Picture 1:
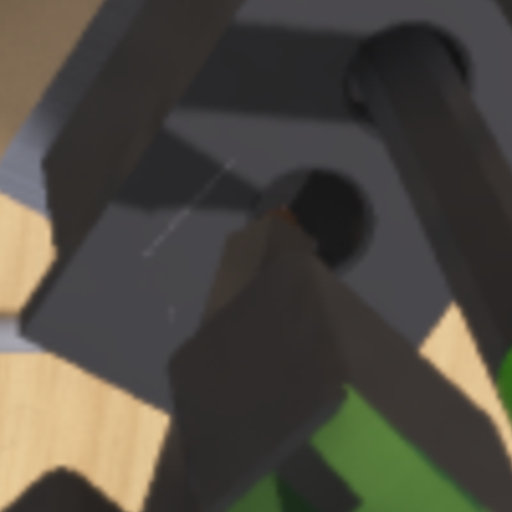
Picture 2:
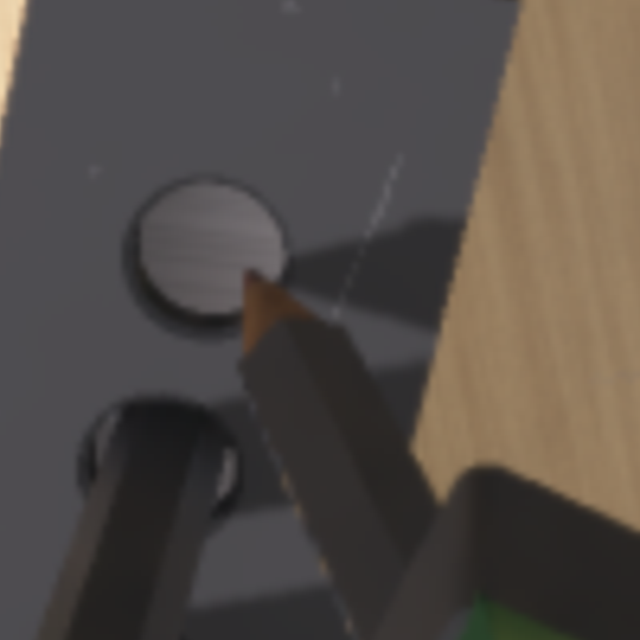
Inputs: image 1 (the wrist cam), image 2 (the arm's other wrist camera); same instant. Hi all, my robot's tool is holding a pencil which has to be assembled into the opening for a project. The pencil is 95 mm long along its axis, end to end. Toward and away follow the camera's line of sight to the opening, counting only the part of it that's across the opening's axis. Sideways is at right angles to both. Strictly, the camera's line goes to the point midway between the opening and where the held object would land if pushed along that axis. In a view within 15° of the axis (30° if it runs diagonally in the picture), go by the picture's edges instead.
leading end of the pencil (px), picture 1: (283, 210)
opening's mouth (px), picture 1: (310, 226)
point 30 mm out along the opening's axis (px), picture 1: (369, 394)
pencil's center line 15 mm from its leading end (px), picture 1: (272, 255)
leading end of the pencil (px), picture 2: (250, 273)
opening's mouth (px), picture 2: (207, 259)
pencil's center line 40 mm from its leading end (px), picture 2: (380, 536)
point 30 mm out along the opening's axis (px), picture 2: (160, 397)
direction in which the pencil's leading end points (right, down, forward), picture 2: [-0.24, -0.46, 0.85]
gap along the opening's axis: 0 mm
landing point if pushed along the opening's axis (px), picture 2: (250, 272)
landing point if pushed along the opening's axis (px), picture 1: (282, 208)

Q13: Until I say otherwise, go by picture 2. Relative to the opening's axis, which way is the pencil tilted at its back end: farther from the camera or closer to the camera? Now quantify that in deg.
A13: farther, 1.4 degrees

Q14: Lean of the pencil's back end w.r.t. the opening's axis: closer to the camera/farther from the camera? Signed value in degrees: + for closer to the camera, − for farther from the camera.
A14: -1.4

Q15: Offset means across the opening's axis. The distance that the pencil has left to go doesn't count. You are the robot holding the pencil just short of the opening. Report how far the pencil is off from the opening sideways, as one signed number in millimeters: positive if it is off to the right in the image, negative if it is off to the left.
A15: +3 mm

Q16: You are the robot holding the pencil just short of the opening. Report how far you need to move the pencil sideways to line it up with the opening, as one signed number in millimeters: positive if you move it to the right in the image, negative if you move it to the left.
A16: -3 mm

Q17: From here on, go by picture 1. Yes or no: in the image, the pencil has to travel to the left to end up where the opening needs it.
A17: No

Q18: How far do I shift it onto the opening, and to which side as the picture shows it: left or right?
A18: 2 mm to the right
